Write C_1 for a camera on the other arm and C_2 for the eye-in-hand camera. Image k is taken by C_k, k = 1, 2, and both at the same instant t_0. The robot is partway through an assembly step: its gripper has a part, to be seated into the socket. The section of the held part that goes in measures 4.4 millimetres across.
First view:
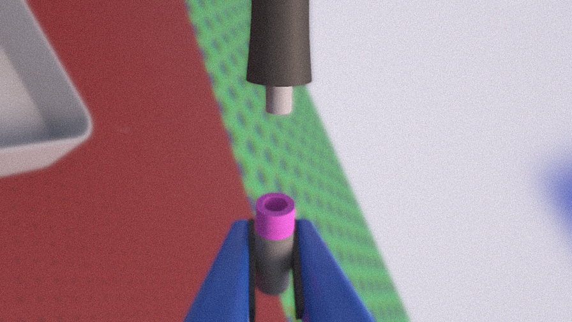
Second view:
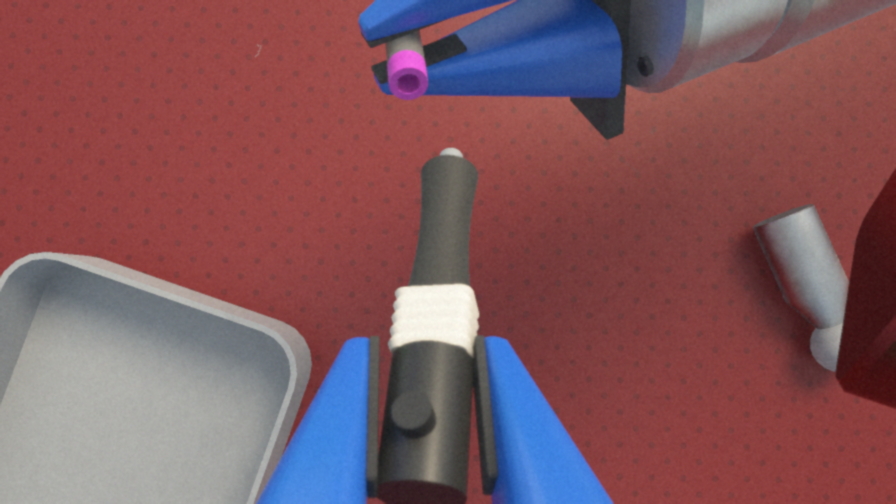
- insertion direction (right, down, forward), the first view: [-0.04, 0.85, 0.53]
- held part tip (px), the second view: (451, 156)
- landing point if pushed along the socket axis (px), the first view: (274, 223)
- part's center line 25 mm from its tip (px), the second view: (441, 261)
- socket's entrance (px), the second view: (408, 84)
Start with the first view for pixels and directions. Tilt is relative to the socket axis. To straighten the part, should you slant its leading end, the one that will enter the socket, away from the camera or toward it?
away
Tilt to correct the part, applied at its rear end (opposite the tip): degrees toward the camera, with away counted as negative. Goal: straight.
10.5°
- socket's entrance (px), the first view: (275, 203)
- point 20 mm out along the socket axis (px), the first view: (278, 115)
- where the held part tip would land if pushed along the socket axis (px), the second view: (438, 80)
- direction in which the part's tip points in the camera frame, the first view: [-0.02, 0.93, 0.36]
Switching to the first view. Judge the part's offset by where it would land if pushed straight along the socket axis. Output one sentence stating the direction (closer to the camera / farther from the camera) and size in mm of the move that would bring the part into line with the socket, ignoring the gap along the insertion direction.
Move it 6.3 mm farther from the camera.
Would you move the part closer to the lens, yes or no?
No
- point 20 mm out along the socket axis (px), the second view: (416, 146)
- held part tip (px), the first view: (278, 111)
